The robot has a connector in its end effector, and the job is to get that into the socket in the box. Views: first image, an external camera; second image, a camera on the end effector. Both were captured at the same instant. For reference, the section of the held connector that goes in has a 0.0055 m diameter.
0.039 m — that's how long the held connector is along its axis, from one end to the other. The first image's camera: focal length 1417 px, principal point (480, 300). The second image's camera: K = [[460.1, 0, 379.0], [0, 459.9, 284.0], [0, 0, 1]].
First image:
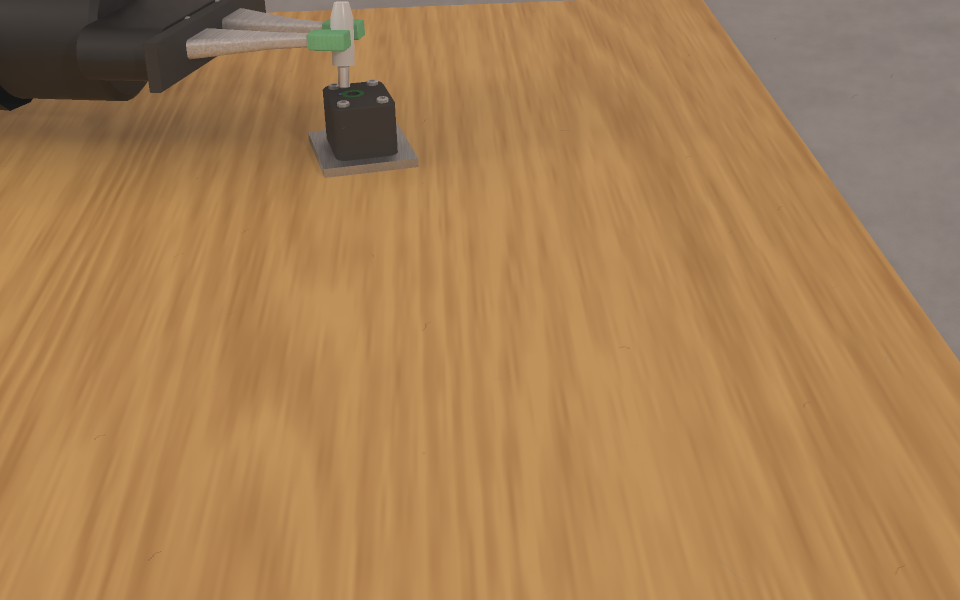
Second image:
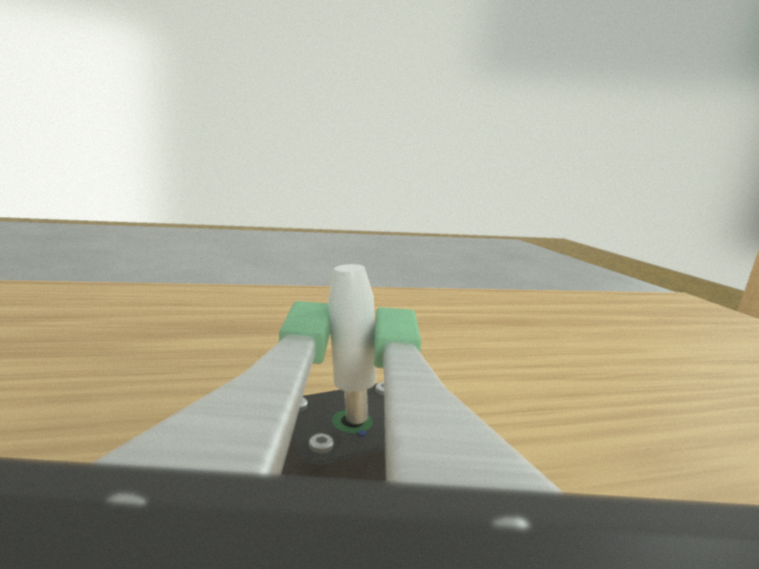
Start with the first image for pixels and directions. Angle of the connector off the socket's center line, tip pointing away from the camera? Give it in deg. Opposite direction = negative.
-8

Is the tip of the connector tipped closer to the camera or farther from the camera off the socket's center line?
closer

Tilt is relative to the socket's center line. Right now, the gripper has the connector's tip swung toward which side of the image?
Left

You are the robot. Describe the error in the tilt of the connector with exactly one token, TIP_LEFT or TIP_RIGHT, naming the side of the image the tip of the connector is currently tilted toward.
TIP_LEFT

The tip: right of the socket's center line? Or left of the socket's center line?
left

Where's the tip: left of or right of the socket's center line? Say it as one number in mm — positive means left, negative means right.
3.8
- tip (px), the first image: (344, 88)
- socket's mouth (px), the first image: (352, 93)
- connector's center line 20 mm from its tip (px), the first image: (342, 45)
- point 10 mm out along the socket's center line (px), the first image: (351, 72)
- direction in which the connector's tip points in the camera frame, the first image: [0.00, 0.95, 0.32]
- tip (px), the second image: (357, 420)
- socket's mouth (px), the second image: (352, 421)
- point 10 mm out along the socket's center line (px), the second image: (355, 386)
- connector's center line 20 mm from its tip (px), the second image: (353, 346)
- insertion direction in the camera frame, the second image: [-0.11, 0.95, 0.28]
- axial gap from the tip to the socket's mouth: 2.8 mm
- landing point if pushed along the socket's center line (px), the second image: (356, 429)
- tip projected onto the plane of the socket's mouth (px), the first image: (344, 94)

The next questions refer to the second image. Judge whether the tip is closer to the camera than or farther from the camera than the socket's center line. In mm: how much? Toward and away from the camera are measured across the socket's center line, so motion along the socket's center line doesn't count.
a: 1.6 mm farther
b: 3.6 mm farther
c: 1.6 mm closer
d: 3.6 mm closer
d

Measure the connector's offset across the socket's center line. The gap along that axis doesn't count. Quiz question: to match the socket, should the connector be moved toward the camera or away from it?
Away from it
